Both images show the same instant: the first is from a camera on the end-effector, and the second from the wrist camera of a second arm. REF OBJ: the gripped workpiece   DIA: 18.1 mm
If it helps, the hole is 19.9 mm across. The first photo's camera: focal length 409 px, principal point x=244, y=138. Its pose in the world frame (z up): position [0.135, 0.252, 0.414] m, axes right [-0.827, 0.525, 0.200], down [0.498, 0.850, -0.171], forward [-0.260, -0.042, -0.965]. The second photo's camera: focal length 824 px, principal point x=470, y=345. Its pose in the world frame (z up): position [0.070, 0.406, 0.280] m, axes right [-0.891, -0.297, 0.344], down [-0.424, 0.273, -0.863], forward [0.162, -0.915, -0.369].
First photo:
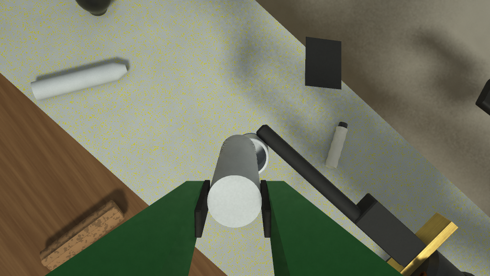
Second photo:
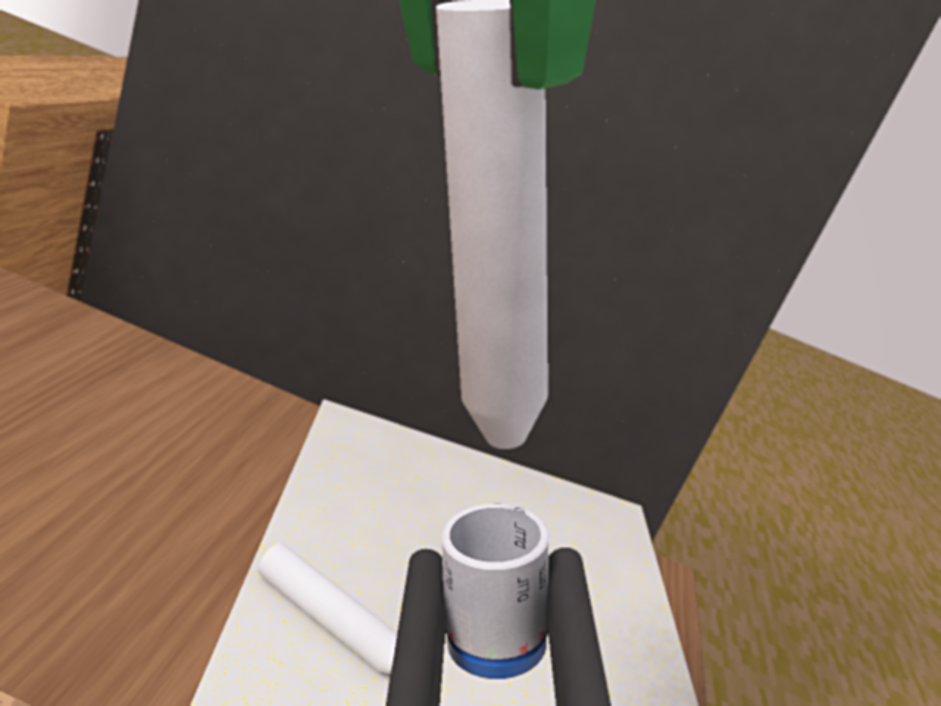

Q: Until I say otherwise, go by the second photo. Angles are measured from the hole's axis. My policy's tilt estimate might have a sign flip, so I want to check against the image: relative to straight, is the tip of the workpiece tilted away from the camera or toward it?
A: The tip is tilted away from the camera.

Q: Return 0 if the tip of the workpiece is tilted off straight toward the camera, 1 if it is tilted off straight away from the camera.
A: 1

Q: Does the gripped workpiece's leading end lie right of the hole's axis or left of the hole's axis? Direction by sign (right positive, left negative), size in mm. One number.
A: 2.6

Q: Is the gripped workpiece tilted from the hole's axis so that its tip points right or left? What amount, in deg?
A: Right, 1°

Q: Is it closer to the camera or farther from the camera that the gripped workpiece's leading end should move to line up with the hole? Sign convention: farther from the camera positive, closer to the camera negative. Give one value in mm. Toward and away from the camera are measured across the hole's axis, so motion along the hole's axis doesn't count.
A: -9.4

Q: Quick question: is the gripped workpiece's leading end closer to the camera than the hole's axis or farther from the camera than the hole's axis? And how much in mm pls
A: Farther, 9.4 mm
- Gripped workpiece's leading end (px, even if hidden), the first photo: x=238, y=147
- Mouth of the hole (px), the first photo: x=249, y=157
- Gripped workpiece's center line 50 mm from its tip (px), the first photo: x=236, y=171
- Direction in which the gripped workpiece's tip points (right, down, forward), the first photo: [0.00, -0.18, 0.98]
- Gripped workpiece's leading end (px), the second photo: x=506, y=437
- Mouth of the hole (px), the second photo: x=495, y=533
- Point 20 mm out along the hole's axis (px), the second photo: x=493, y=452
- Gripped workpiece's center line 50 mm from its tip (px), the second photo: x=498, y=216
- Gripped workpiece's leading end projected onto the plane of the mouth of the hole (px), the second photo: x=506, y=508
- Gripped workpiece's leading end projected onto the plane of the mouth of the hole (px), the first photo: x=240, y=143

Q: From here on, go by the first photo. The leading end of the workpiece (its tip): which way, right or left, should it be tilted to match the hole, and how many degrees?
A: Right, 3°
